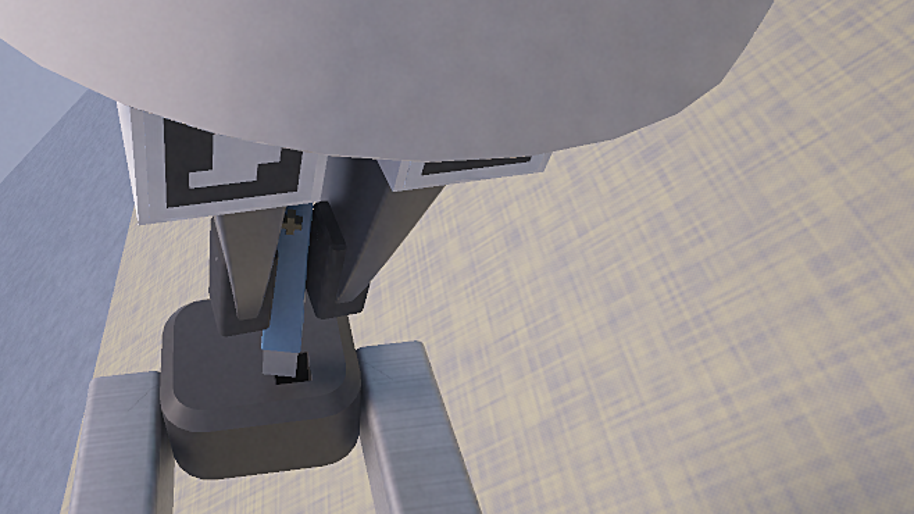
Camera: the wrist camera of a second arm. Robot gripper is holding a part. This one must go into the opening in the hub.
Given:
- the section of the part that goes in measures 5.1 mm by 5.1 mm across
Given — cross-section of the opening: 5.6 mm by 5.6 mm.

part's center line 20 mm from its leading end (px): (287, 270)
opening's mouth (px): (291, 367)
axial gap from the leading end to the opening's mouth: 3.1 mm
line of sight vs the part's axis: 38.8 degrees
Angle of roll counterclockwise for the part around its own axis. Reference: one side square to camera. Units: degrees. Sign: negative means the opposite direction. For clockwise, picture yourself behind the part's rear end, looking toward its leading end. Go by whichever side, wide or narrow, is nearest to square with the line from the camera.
-1.6
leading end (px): (280, 362)
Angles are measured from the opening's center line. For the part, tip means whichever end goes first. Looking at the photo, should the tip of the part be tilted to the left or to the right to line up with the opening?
To the right.
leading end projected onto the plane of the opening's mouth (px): (281, 375)
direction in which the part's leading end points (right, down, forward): [-0.08, 0.78, 0.63]
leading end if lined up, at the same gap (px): (291, 355)
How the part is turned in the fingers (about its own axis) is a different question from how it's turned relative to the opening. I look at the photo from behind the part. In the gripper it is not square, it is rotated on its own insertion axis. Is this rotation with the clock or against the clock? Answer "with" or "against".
with
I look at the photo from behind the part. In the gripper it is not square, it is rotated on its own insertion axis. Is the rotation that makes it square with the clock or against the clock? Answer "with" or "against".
against
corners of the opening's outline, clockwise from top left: (273, 356), (307, 352), (311, 380), (276, 384)
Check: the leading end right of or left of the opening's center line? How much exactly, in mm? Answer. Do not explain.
left, 1.8 mm
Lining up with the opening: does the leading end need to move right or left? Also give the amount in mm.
right, 1.8 mm
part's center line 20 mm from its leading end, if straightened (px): (272, 271)
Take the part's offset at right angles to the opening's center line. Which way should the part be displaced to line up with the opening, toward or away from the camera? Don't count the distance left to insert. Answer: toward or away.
away
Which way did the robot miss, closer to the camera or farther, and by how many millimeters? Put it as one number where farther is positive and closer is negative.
-1.3 mm
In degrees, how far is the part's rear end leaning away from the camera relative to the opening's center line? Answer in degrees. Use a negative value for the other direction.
0.3
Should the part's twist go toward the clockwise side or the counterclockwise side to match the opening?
counterclockwise
